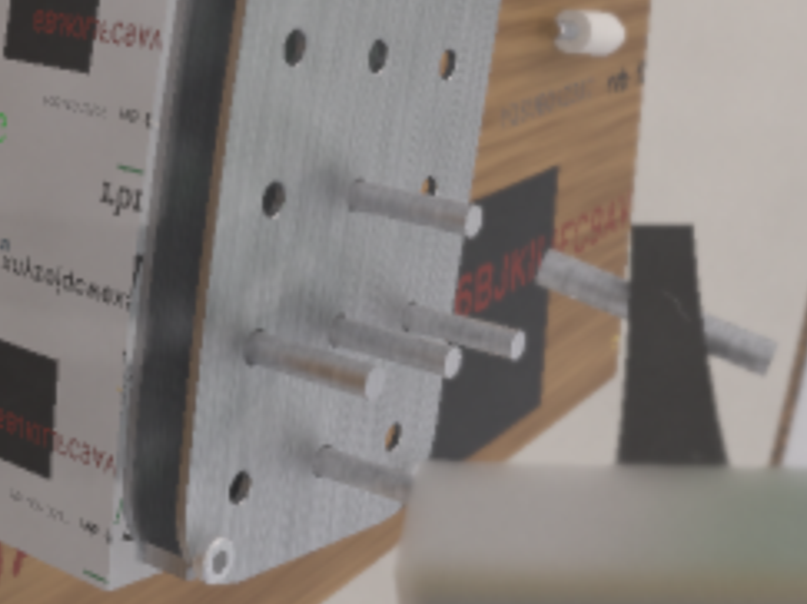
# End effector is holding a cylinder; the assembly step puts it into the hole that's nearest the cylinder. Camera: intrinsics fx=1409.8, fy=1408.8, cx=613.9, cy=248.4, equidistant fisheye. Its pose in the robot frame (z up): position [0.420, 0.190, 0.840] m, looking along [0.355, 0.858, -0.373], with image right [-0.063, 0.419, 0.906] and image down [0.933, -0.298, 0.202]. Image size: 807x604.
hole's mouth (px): [274, 199]
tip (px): [543, 265]
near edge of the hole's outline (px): [263, 197]
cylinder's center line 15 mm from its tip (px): [665, 316]
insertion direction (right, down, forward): [-0.91, -0.20, 0.37]
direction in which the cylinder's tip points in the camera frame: [-0.92, -0.38, 0.12]
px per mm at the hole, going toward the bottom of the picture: 8.0
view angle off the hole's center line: 54°
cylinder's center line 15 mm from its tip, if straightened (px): [665, 294]
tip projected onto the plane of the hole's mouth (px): [275, 202]
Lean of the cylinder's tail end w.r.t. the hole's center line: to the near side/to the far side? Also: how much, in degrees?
15° to the far side
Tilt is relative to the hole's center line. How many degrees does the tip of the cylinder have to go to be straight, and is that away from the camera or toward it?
15°, away from the camera
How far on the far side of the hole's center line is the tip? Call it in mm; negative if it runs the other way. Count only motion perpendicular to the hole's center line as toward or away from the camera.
0.5
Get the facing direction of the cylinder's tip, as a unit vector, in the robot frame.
[-0.25, -0.17, -0.95]
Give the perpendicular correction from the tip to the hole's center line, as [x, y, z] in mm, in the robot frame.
[-0.5, -0.3, 0.0]
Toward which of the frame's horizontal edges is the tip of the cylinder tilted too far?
Toward the top edge
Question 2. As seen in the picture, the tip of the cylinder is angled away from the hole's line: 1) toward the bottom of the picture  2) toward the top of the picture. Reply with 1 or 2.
2
